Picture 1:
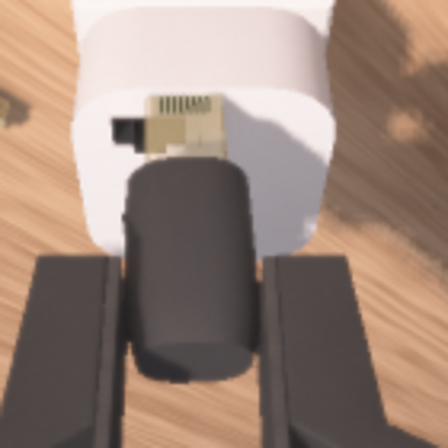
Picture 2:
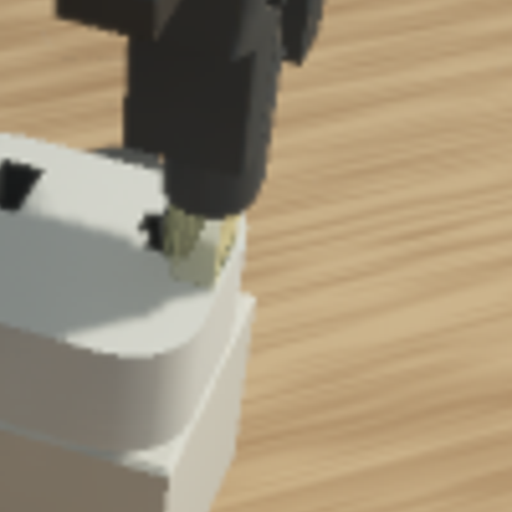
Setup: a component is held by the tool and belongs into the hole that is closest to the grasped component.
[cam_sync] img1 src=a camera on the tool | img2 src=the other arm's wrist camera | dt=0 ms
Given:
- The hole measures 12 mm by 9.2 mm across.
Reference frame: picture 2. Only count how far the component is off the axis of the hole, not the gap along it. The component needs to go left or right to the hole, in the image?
Left
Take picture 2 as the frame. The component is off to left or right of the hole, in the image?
Right
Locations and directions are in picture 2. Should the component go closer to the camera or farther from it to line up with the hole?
Farther
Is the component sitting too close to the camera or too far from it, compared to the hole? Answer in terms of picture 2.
Too close
